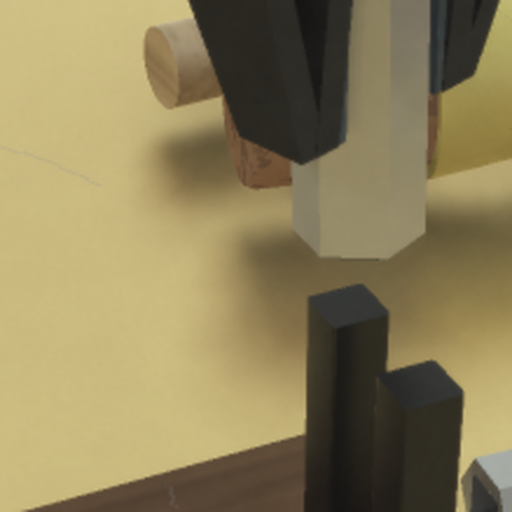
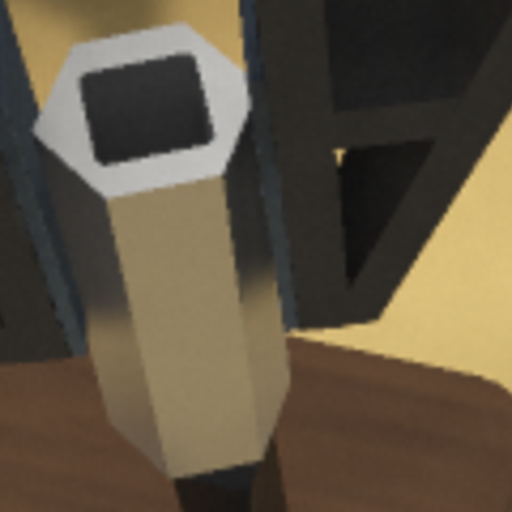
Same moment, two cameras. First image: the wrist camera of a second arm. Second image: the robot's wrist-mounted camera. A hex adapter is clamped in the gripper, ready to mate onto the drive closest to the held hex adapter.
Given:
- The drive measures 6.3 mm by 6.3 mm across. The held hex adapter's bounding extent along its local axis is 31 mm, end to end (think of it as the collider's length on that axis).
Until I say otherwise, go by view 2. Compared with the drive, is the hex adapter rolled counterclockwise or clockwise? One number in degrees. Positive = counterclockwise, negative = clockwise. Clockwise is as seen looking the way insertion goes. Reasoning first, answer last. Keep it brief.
Across its lower end, its midline runs from [115, 422] to [285, 386]
Matched to the drive, that would run from [118, 386] to [283, 423]
So it's rolled about 29° counterclockwise
Final answer: 29
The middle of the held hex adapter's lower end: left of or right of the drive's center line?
Left
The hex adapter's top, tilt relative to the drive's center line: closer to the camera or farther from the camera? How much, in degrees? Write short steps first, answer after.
If it were straight, the hex adapter would be seen about 29° from end-on
It's seen about 32° from end-on
Its top leans 32 - 29 = 3° farther from the camera, so its lower end points closer to the camera
Final answer: 3° farther
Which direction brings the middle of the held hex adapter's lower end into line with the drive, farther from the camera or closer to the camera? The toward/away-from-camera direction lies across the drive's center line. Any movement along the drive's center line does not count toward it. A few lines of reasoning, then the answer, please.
View 2: lower end at [200, 404], drive at [221, 446]
View 1: lower end at [358, 233], drive at [348, 305]
Let g be the gap along the axis, d the offset away from view 2's camera, and s the offset to the right in view 2
s ≈ -0.8 mm
In view 2 it looks 3.1 mm out along the axis: 0.47 g + 0.88 d = 3.1
In view 1 it looks 7.0 mm out along the axis: 0.84 g + 0.3 d + 0.46 s = 7.0
Solving: g = 9.3 mm, d = -1.4 mm
Final answer: Farther
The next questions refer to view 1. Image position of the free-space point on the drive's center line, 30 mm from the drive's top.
[356, 32]
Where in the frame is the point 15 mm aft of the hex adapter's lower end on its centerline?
[358, 91]
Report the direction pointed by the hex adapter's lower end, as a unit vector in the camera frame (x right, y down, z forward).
[0.06, 0.83, 0.55]
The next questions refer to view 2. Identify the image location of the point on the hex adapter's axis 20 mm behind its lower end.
[168, 229]
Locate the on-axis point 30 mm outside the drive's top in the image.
[168, 216]
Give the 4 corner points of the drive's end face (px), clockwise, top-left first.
[193, 400], [274, 418], [249, 492], [168, 473]
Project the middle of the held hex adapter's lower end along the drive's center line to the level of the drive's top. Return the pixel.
[215, 465]
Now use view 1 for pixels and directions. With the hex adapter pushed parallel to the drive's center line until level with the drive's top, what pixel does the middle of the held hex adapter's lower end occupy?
[355, 313]
